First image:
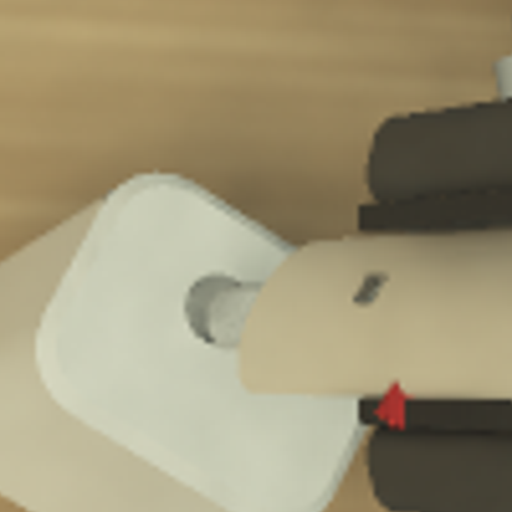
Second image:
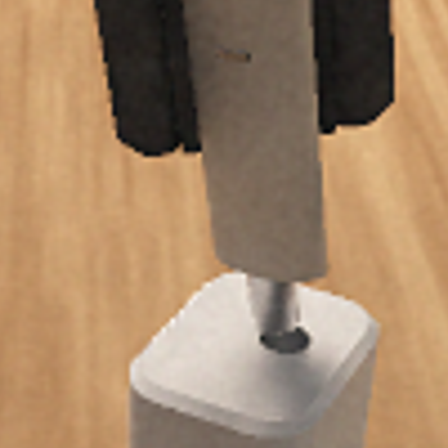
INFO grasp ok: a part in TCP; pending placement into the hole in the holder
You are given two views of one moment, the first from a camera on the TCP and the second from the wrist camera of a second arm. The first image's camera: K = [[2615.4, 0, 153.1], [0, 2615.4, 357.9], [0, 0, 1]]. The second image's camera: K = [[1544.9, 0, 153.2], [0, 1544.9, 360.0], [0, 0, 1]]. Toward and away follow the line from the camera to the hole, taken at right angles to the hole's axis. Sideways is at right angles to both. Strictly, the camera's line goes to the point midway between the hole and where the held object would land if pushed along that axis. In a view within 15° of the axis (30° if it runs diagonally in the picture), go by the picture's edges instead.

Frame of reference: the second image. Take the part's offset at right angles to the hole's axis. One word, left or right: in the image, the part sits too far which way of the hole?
left

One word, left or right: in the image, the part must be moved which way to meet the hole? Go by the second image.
right

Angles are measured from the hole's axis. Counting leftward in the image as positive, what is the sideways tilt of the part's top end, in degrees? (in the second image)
8.0°

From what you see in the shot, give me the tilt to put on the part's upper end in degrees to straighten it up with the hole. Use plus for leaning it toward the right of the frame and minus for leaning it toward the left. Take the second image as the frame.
8.0°

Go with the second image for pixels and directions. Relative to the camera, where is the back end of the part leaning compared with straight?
Toward the camera
